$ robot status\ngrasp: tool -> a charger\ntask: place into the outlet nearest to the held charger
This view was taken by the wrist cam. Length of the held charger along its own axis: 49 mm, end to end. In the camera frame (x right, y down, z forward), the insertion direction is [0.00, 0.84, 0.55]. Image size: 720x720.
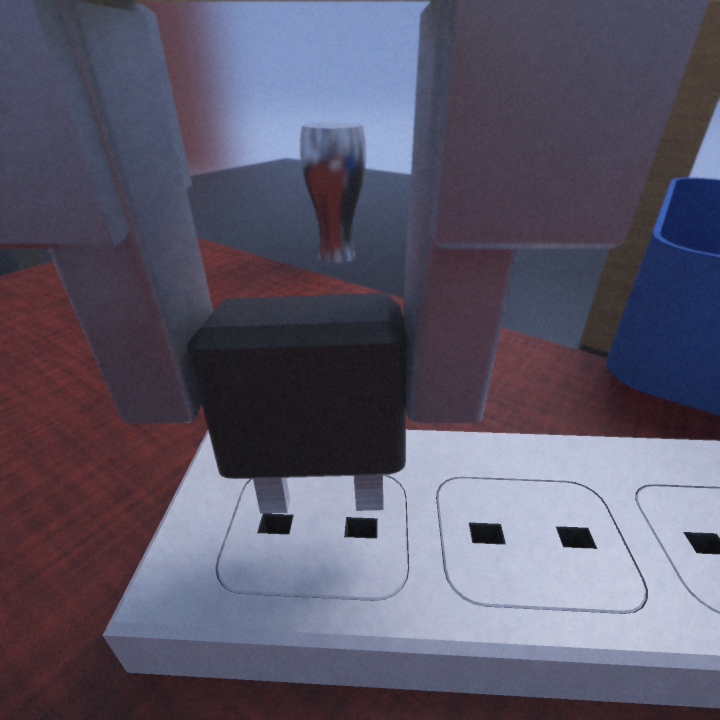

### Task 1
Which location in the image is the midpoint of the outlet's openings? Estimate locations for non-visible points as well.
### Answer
(318, 525)

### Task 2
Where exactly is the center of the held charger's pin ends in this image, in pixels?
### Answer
(322, 506)

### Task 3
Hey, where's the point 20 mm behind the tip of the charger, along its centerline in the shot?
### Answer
(314, 437)

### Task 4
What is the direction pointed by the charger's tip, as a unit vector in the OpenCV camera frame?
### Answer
[0.04, 0.89, 0.46]

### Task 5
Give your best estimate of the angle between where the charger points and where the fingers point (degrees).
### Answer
7.7

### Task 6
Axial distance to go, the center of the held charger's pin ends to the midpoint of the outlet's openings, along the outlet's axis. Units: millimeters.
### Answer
12 mm

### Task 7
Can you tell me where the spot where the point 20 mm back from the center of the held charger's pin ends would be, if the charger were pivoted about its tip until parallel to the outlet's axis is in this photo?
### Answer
(317, 444)

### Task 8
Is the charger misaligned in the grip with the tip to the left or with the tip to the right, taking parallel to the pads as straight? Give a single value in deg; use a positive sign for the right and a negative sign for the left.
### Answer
2.3

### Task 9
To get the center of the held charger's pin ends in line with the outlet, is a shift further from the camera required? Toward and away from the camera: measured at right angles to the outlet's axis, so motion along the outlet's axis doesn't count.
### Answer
yes

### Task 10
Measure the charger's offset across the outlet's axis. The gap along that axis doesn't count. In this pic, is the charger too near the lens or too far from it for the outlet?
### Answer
Too near

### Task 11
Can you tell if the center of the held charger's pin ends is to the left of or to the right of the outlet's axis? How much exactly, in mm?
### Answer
1 mm right

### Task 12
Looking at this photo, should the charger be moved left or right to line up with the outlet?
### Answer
It should be moved left.

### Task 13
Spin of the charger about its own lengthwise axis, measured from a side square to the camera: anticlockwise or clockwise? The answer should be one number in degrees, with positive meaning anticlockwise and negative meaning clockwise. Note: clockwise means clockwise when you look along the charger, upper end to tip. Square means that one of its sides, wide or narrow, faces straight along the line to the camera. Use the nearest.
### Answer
-9.7

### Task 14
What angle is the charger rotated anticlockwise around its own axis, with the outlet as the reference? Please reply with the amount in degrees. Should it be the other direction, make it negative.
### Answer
2.9

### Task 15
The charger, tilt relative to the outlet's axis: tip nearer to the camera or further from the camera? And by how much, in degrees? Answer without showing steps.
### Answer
6.0° nearer

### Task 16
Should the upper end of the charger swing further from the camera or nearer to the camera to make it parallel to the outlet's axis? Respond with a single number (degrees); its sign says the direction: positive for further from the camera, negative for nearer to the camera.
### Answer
-6.0

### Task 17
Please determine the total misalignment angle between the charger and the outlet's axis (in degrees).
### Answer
6.2
